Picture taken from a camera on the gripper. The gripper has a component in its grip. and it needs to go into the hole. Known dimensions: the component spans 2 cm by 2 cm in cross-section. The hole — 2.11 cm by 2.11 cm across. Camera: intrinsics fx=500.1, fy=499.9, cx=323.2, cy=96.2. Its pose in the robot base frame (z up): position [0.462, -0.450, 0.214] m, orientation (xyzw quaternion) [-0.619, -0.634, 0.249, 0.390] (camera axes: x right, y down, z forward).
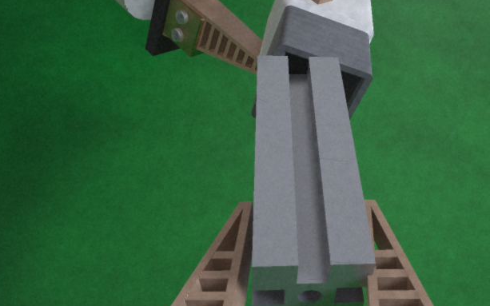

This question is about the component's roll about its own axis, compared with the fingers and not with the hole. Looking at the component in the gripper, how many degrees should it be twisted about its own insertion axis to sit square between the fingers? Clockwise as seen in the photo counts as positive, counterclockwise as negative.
-7°

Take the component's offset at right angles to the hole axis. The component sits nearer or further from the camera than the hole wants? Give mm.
Nearer, 4.8 mm.

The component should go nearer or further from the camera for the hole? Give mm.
Further, 4.8 mm.

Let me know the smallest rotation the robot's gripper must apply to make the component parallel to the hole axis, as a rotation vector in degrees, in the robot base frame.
[0, -1, -7]

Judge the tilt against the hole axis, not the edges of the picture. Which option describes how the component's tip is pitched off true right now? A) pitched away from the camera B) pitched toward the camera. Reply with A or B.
B

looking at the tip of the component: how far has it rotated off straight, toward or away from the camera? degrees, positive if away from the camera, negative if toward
-2°

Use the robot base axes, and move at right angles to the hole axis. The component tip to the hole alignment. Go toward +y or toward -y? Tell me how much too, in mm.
+y, 4.3 mm

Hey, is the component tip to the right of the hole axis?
No

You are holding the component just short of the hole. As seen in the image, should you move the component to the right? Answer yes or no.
Yes

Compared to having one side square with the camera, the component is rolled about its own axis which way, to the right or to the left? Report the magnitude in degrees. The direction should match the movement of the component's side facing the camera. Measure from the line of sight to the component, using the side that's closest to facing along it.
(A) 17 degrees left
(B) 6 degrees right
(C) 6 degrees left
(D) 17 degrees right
B

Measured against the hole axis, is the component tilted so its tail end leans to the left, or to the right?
Right

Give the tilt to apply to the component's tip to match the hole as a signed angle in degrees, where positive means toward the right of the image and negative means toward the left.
+7°

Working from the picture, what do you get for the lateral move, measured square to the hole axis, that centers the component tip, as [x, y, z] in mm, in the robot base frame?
[0.2, 4.3, -4.4]

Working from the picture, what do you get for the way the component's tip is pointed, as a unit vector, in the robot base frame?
[-1.00, -0.03, 0.07]

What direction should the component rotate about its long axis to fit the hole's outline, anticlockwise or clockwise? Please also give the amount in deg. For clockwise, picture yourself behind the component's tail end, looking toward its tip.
Clockwise, 16 degrees

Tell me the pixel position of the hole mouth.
x=309, y=96

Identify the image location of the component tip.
x=296, y=87

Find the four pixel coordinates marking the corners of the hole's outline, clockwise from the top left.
x=285, y=54, x=361, y=79, x=331, y=134, x=261, y=112

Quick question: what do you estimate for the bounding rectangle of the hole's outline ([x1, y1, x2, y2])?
[261, 54, 361, 134]

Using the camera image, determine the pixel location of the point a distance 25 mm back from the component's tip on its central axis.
x=300, y=158

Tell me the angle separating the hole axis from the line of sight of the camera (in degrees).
38 degrees

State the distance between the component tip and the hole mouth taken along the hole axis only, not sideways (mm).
2.7 mm

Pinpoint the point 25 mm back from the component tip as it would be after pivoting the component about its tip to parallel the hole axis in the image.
x=287, y=155

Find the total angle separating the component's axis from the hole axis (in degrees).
7 degrees
